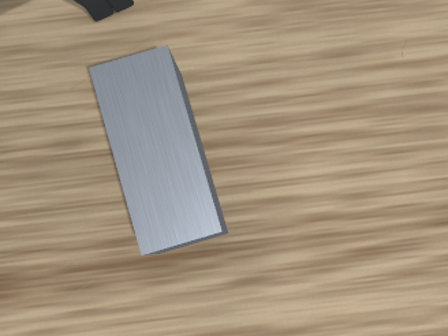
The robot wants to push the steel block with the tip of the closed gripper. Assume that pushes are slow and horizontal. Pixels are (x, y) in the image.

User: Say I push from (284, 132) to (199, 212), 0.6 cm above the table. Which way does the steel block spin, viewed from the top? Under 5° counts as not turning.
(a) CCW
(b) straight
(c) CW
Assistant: c
